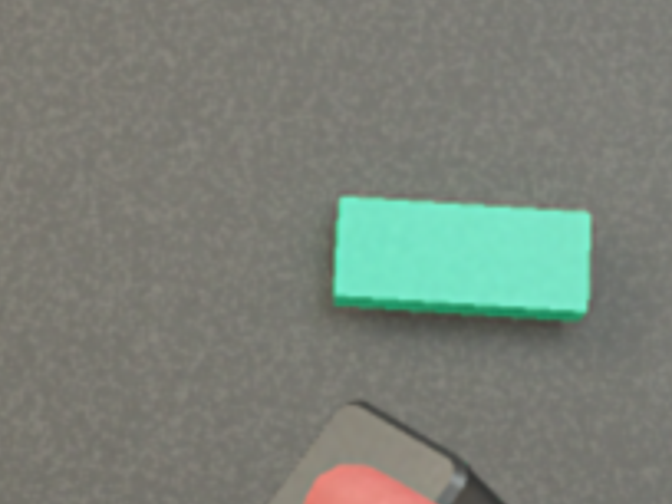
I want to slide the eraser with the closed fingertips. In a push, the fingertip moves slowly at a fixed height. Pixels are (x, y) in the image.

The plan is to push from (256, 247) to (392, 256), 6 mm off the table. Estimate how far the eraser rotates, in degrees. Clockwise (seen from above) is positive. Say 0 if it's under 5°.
0

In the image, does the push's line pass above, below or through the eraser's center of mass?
Through it

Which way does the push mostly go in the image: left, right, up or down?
right
